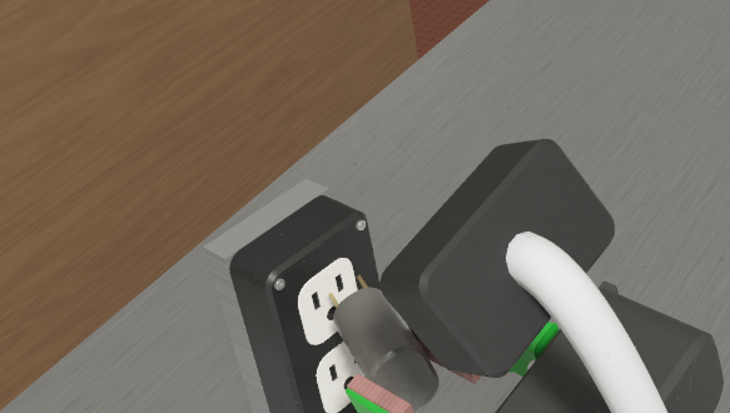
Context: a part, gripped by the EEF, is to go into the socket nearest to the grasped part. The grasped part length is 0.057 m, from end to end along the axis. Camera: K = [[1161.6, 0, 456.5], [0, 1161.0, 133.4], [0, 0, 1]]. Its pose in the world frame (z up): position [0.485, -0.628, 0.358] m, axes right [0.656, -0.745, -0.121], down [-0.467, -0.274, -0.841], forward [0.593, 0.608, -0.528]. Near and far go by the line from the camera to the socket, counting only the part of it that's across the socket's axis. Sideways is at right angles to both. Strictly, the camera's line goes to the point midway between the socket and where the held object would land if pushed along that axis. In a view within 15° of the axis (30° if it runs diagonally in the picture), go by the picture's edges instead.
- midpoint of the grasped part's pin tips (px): [352, 298]
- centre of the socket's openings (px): [330, 301]
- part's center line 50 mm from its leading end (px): [398, 371]
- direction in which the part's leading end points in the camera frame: [-0.40, -0.40, 0.82]
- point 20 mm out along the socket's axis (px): [365, 320]
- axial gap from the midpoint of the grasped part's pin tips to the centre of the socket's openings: 7.0 mm
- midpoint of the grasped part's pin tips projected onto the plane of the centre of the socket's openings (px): [340, 292]
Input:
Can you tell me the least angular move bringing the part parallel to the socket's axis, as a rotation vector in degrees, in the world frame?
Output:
[3, 0, 24]
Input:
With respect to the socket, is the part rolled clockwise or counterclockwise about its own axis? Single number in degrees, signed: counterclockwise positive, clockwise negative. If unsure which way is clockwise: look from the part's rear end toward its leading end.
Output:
14
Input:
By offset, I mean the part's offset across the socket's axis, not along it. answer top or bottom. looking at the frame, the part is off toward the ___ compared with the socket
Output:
top
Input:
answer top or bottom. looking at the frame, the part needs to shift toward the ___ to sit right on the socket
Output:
bottom
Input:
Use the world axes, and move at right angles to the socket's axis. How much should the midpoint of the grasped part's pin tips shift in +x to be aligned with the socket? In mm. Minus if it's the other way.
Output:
-5.7
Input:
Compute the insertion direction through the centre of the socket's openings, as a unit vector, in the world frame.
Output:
[0.00, 1.00, 0.00]
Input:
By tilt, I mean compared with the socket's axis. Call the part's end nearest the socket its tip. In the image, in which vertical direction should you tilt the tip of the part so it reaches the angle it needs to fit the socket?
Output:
Down
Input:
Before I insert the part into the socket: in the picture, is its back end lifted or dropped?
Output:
Dropped
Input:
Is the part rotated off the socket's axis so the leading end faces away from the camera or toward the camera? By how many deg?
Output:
away, 17 degrees
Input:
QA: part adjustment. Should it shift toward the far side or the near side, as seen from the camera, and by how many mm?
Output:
Near side, 2.6 mm
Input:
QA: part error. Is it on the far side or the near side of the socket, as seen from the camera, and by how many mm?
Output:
Far side, 2.6 mm
